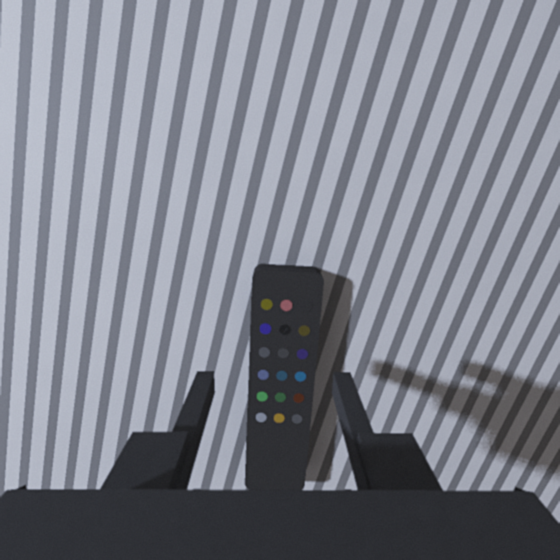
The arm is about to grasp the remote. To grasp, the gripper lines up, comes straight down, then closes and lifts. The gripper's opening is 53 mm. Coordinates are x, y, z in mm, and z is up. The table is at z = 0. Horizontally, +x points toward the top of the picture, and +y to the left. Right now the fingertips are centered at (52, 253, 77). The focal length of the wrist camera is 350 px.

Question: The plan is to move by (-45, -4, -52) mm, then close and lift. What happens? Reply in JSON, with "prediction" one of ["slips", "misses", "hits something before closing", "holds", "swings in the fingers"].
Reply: {"prediction": "misses"}
